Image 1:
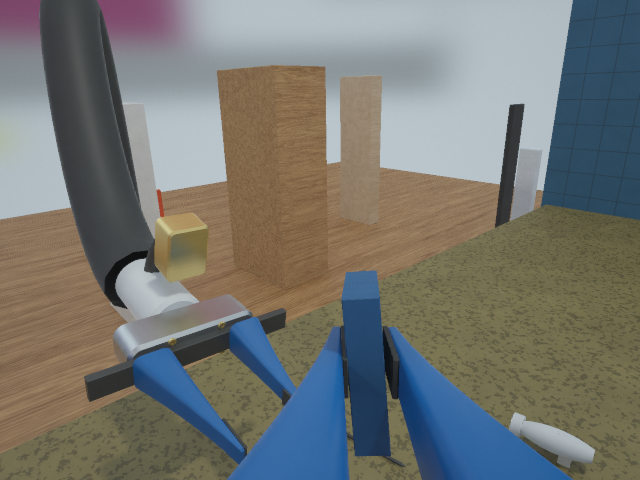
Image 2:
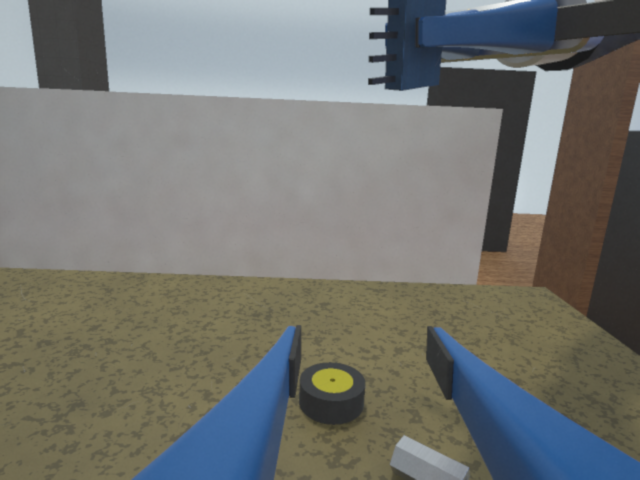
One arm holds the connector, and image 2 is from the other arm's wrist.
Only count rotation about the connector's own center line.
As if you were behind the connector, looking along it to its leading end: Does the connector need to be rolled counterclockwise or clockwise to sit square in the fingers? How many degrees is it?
clockwise, 5.1°

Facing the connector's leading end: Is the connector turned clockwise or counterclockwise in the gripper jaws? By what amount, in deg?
clockwise, 5.1°

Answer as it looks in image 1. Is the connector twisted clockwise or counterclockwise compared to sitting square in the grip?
counterclockwise
